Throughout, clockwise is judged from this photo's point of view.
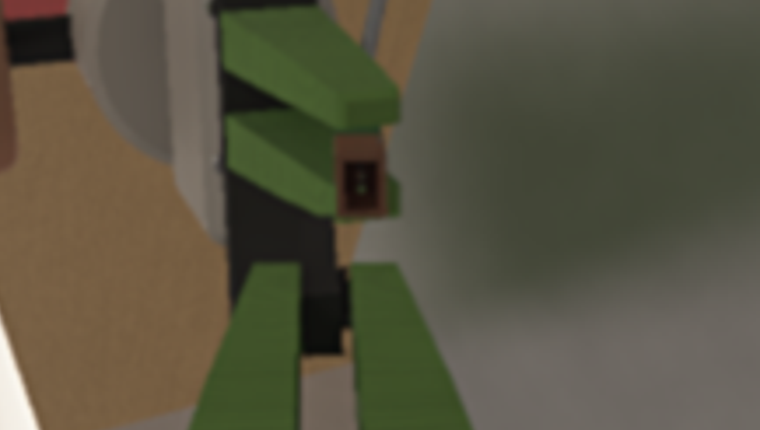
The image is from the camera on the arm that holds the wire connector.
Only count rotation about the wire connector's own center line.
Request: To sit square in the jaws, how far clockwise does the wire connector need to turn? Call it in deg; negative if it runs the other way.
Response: 3
